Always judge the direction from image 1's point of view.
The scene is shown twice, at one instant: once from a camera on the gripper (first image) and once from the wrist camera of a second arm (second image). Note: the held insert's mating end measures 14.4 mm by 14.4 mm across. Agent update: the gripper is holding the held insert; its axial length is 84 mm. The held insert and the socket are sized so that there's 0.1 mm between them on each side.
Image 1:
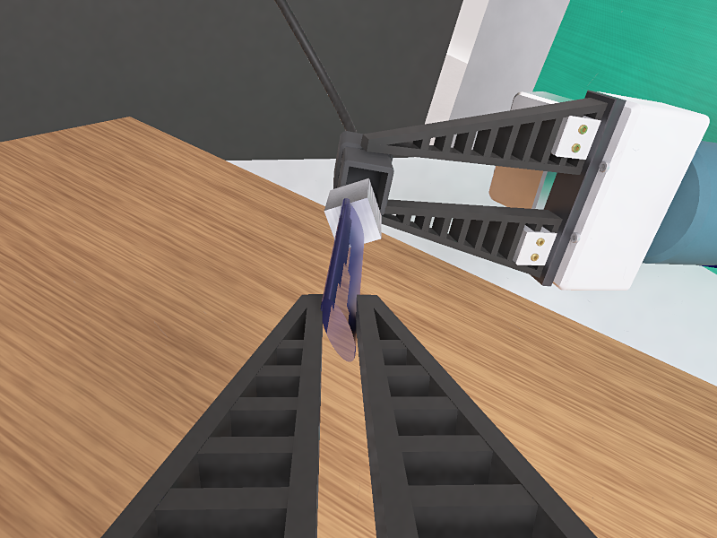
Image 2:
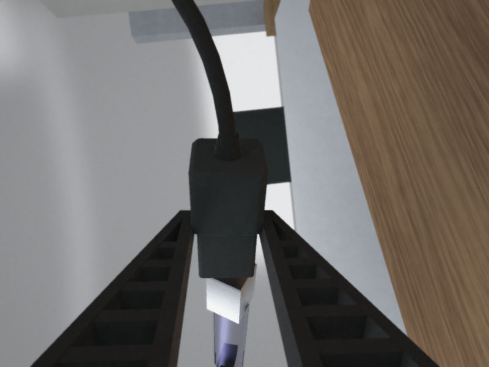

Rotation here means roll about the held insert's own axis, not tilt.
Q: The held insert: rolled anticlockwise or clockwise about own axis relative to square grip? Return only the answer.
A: Anticlockwise
